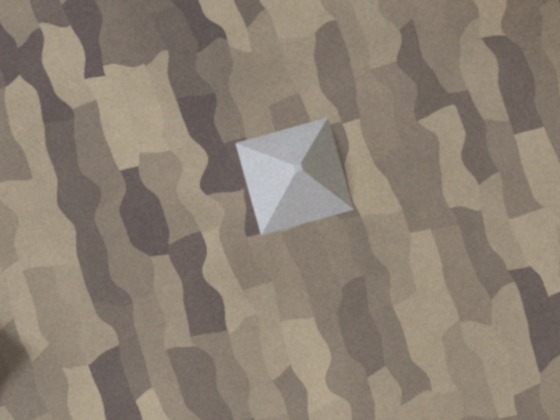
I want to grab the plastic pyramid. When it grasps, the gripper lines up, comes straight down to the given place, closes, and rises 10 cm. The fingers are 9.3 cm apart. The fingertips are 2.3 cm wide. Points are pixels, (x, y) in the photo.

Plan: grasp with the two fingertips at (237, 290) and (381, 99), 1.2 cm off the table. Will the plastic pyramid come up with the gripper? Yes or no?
No
